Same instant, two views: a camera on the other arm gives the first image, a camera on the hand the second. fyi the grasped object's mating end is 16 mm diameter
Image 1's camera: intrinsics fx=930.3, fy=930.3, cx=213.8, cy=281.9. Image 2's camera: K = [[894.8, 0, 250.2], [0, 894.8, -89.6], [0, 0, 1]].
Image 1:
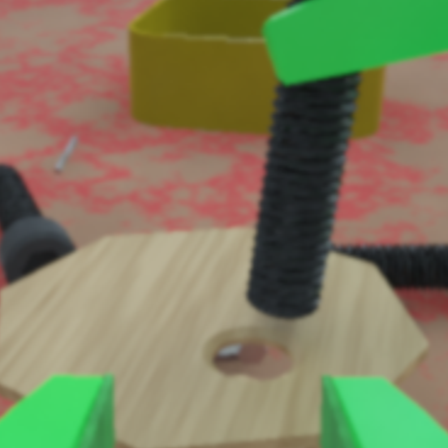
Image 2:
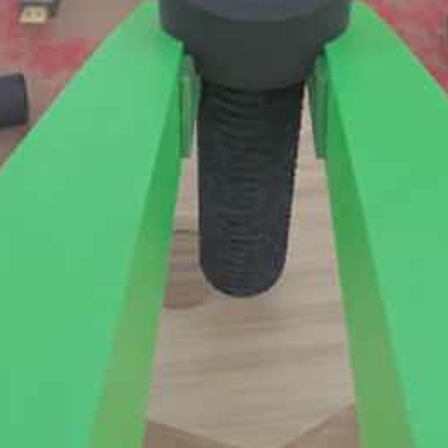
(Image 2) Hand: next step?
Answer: Swing the grasped object's rear end 5° away from the camera, pivoting on its tip. Move the grasped object 11.4 mm left and 3.4 mm away from the camera. Then push it straight in.
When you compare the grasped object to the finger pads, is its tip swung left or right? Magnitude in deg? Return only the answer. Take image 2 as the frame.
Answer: Left, 2°
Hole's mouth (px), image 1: (252, 352)
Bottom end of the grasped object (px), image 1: (282, 301)
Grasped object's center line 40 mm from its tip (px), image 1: (312, 116)
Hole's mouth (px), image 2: (179, 263)
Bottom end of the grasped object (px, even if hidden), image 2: (242, 257)
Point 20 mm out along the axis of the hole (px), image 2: (174, 196)
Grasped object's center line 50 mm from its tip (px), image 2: (250, 84)
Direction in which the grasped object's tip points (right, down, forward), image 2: [-0.03, 0.75, 0.66]
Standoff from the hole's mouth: 6.0 mm
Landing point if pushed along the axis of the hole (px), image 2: (242, 276)
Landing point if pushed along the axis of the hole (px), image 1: (280, 326)
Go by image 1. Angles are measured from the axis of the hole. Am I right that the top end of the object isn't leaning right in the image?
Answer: No
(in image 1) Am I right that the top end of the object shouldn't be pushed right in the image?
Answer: Yes
